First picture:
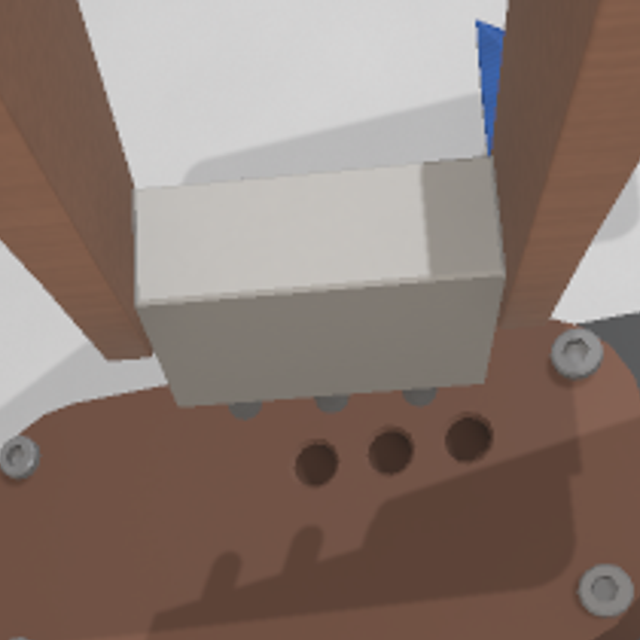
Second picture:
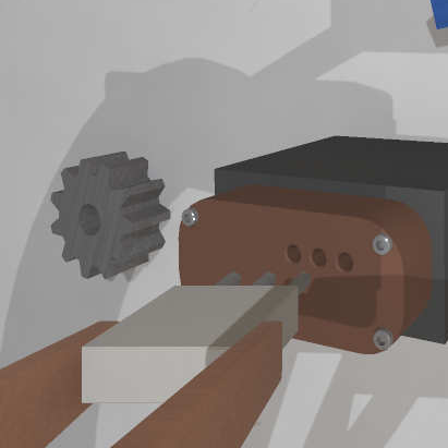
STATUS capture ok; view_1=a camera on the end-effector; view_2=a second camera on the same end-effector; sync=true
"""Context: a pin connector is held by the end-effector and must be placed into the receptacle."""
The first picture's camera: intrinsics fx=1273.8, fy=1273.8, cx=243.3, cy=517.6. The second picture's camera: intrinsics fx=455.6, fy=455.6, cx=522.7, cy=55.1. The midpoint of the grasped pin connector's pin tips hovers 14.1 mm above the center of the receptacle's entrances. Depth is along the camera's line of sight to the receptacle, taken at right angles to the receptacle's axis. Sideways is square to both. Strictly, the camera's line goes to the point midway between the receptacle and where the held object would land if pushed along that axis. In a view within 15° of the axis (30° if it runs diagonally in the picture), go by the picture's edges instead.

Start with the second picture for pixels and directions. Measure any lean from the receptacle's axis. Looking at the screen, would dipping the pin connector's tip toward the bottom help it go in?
Yes
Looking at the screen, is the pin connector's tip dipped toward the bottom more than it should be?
No
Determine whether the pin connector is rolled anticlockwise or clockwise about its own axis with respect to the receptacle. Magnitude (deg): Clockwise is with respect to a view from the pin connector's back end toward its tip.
0 deg
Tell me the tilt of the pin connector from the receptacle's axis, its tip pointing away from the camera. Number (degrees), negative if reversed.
15
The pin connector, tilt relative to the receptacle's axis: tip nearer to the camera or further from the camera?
further
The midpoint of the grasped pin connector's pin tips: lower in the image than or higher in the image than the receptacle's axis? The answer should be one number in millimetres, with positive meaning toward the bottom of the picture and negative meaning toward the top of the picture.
-1.8
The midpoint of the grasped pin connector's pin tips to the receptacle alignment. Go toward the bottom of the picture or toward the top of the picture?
down
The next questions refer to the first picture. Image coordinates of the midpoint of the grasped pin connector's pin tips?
(331, 397)
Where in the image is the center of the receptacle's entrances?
(388, 451)
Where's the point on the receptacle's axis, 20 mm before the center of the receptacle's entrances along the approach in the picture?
(322, 389)
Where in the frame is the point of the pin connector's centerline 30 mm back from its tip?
(315, 239)
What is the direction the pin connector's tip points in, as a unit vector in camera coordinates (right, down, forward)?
[0.10, 0.27, 0.96]
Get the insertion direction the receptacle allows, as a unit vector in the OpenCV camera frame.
[0.39, 0.22, 0.90]
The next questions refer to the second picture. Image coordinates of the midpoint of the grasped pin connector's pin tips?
(269, 279)
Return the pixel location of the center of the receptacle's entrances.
(317, 258)
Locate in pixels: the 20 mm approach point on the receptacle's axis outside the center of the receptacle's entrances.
(250, 299)
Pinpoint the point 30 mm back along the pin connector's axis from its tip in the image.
(166, 369)
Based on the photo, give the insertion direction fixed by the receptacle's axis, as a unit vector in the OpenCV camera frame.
[0.29, -0.02, 0.96]
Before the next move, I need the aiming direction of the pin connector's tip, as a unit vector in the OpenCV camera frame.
[0.00, 0.00, 1.00]
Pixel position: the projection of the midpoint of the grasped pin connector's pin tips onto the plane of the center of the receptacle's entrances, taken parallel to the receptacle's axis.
(314, 252)
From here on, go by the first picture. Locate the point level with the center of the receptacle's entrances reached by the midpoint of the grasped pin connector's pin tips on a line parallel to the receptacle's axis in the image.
(376, 439)
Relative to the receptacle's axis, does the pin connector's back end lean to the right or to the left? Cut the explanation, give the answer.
right
